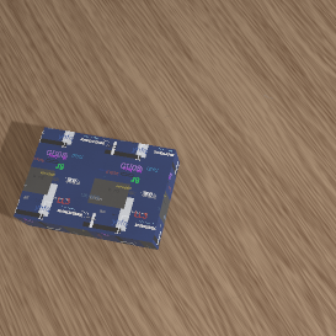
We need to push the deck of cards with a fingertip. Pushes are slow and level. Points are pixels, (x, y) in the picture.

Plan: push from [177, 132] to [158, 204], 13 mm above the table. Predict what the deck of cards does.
It slides, and turns clockwise by about 40° (seen from above).

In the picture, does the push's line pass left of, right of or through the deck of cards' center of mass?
Right of it

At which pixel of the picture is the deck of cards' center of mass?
[100, 188]

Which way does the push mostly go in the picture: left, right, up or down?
down
